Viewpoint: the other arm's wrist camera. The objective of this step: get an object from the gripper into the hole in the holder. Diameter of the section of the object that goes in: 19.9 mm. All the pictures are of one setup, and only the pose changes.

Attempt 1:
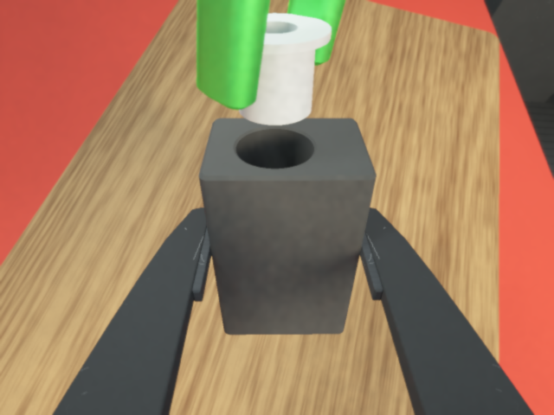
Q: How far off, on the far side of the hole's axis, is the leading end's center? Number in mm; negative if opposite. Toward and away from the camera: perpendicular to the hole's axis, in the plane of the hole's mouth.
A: 0.0
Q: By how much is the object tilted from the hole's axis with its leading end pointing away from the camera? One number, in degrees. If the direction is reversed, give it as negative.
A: 0
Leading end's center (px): (274, 107)

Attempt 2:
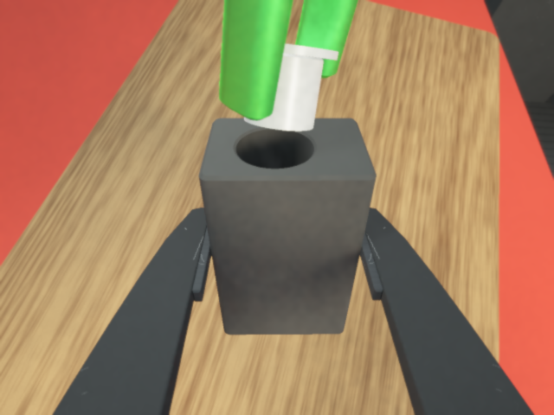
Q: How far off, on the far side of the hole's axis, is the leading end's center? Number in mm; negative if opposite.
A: 1.7
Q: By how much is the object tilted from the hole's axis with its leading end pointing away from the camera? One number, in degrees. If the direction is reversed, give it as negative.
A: -18
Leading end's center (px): (278, 123)

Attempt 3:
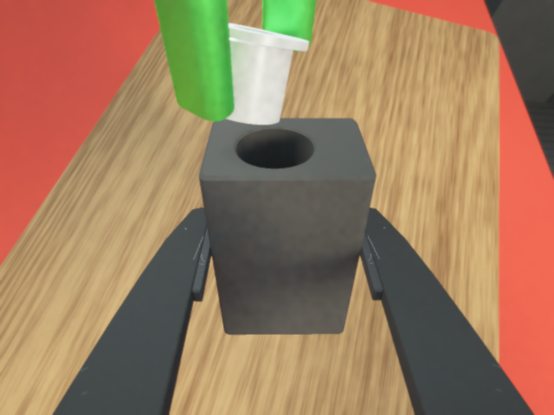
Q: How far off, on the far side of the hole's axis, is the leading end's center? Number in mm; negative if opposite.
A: -1.6
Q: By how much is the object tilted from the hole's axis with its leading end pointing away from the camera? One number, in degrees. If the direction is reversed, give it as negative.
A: -12
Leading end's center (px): (243, 112)

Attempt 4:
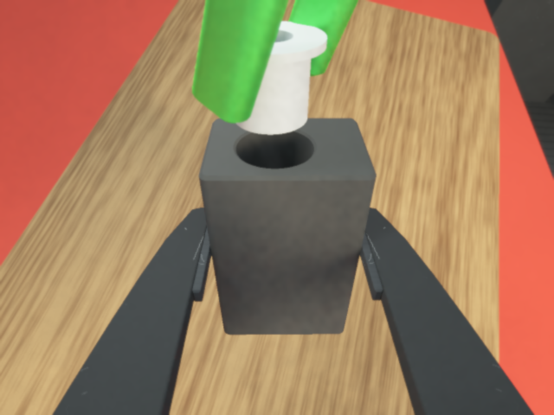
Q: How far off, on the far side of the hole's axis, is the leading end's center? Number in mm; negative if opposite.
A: -2.6
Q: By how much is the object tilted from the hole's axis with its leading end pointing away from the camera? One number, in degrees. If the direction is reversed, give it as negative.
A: 0
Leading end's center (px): (270, 116)

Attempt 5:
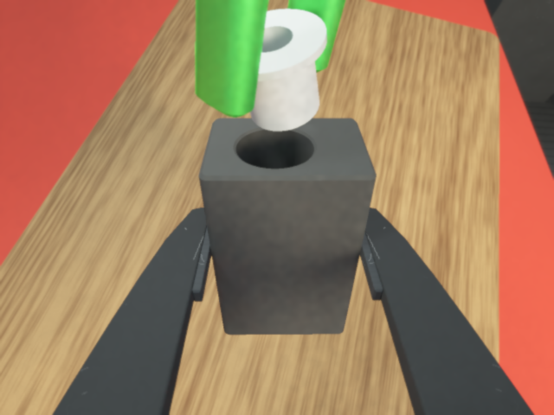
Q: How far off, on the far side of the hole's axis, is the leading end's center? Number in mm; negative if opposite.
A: 3.9
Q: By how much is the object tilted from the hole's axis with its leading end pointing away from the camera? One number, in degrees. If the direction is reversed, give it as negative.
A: 14
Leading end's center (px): (284, 106)

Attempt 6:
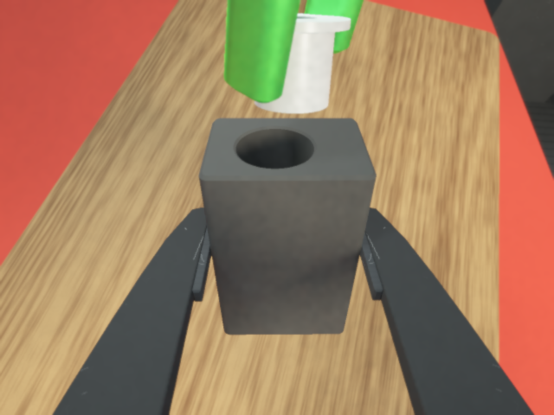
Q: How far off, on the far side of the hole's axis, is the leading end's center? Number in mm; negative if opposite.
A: -0.4
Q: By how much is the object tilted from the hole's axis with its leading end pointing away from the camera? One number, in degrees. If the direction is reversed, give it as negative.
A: -9
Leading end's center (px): (291, 102)

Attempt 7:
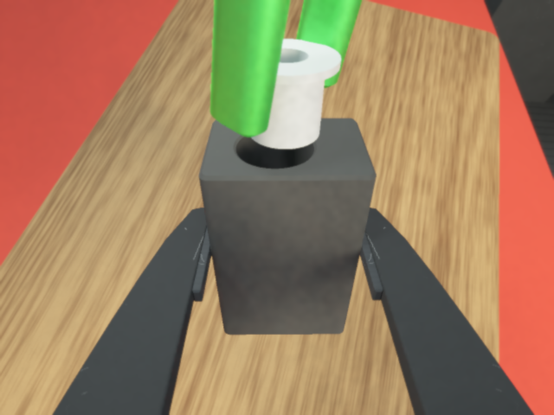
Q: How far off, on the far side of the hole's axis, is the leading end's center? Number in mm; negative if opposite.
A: -1.6
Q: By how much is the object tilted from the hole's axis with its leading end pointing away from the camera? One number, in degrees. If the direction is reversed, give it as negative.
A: 0
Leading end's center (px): (283, 130)

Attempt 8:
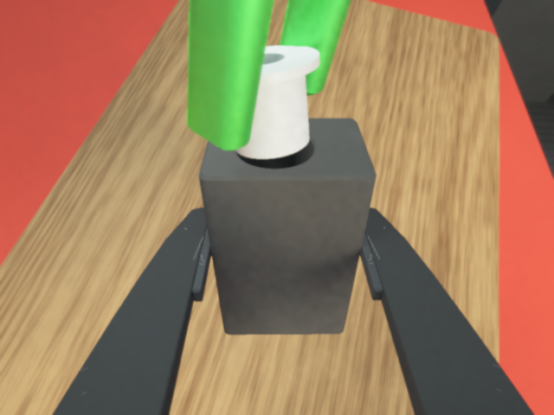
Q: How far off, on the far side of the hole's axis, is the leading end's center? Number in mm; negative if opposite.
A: -9.7
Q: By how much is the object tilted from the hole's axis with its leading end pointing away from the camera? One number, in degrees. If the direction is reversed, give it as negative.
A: -6
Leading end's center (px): (271, 140)
